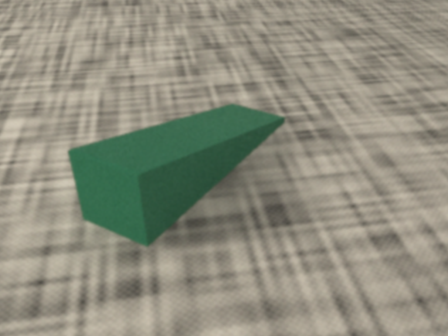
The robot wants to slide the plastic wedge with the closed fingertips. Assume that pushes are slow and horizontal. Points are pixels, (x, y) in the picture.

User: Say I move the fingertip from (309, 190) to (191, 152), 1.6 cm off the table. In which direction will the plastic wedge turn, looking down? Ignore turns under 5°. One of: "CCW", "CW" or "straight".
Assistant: straight
